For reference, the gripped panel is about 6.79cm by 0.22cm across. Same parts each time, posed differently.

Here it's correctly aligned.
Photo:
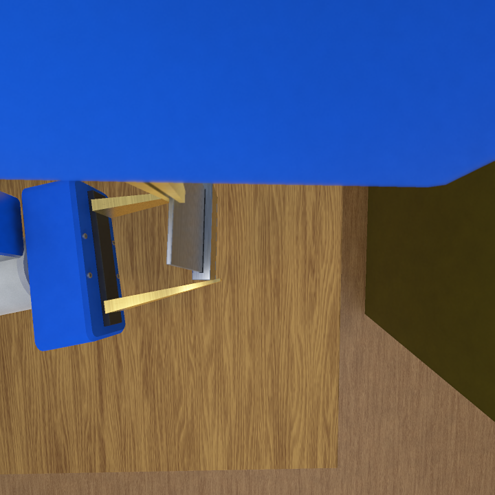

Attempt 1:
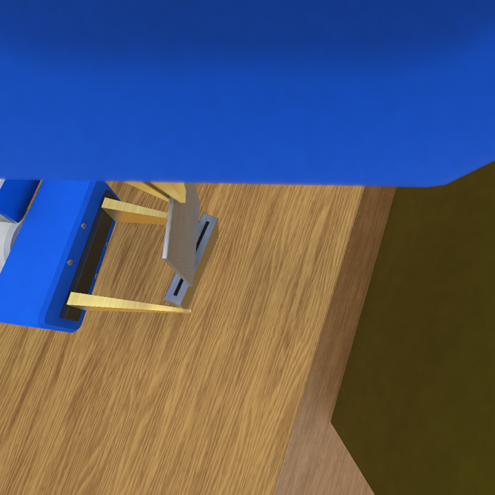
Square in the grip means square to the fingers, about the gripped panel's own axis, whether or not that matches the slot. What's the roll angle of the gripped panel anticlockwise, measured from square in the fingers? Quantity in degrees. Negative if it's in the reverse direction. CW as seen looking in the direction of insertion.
-2
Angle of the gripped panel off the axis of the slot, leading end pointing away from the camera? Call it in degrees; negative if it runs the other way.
4
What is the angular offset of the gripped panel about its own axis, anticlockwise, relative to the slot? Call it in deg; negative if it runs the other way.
17

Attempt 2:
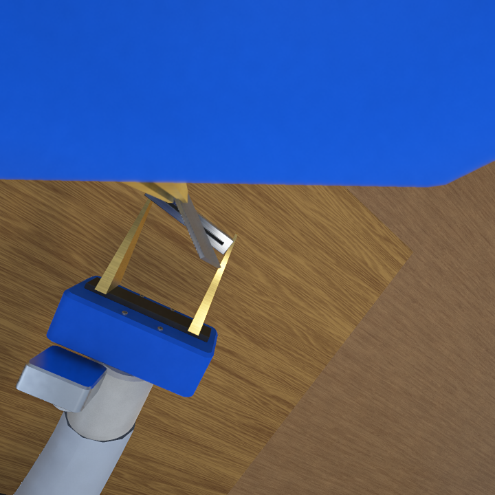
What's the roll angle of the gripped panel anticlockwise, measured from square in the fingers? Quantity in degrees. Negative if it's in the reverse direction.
25
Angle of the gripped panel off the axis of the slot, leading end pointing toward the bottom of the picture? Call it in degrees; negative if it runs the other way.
12
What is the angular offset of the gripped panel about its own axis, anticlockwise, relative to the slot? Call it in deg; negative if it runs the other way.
-28
